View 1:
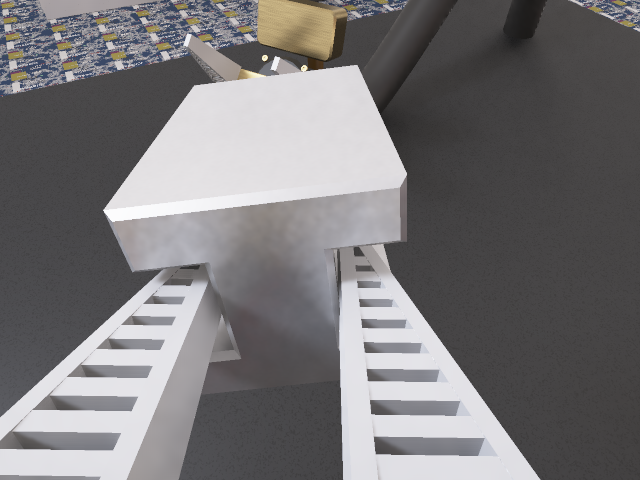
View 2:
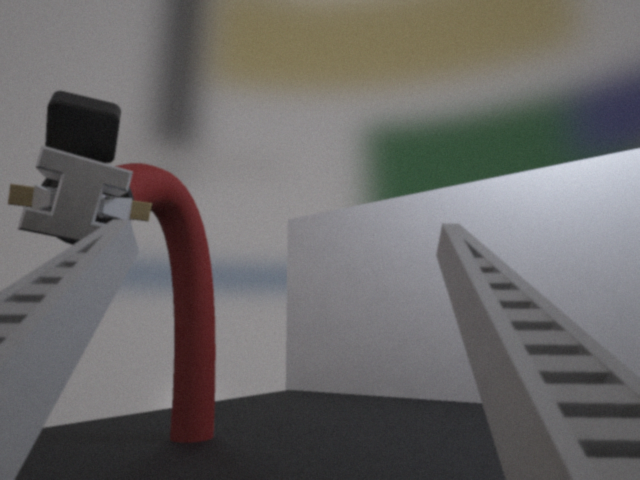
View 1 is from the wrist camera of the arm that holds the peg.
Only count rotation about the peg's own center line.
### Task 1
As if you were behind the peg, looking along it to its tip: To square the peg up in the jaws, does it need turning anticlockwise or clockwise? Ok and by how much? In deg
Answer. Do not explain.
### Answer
Clockwise, 7°
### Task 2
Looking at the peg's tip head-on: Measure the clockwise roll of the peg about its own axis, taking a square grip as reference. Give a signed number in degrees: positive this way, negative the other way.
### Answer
7
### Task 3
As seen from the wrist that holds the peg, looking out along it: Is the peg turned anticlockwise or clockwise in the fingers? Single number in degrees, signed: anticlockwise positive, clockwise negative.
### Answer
7
